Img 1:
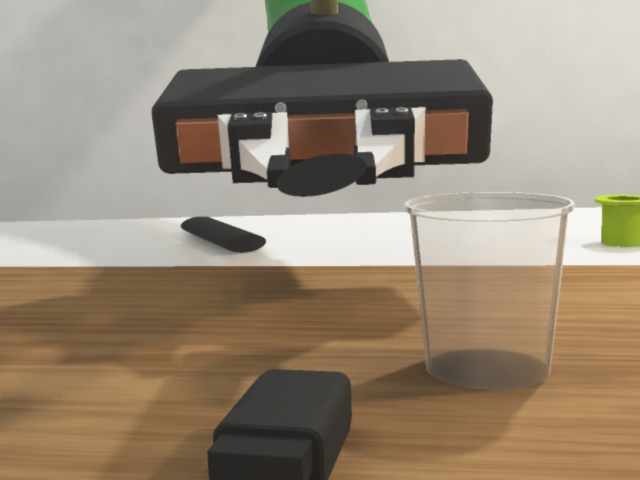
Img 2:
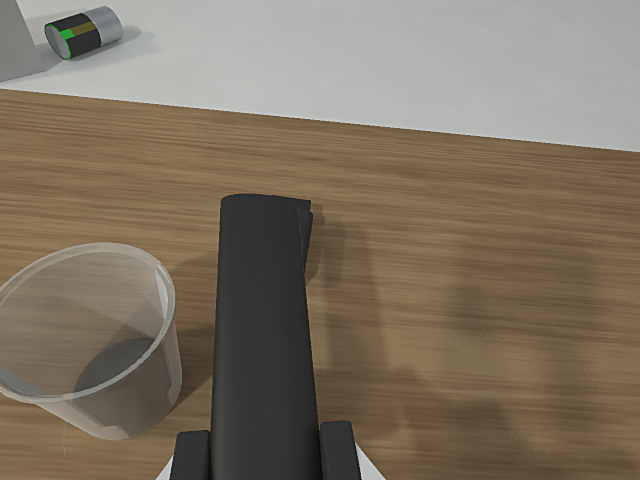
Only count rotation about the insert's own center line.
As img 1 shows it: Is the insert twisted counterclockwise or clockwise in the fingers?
counterclockwise

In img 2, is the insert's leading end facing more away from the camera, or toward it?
away

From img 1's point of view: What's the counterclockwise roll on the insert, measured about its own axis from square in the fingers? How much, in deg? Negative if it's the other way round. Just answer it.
11

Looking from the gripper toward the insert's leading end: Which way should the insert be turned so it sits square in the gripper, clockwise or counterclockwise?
counterclockwise
